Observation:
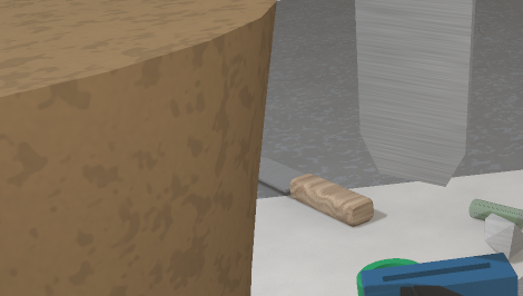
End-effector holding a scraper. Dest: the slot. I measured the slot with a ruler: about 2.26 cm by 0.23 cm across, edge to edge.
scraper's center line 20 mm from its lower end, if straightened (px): (405, 77)
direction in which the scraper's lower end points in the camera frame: [0.02, 0.82, 0.57]
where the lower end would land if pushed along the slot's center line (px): (419, 268)

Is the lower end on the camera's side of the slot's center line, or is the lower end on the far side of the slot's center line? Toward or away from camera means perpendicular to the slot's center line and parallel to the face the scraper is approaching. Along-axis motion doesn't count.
far side
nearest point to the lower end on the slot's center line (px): (431, 181)

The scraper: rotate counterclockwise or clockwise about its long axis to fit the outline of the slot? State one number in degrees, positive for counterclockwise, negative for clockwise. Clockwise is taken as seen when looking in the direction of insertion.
33

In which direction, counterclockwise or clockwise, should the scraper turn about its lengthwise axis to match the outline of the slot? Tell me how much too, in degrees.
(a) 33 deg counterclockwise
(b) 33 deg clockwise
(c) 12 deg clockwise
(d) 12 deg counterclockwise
a

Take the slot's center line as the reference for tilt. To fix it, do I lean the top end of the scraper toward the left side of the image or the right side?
Left side

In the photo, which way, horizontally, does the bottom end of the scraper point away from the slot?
Left

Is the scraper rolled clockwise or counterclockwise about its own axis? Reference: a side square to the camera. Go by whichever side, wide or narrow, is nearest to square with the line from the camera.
clockwise
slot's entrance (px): (437, 272)
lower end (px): (412, 179)
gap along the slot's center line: 19.9 mm
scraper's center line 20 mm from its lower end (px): (413, 81)

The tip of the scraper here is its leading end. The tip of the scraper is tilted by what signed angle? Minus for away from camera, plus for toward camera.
-8°

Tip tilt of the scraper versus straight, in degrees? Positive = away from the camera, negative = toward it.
+8°
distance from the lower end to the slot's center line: 4.2 mm
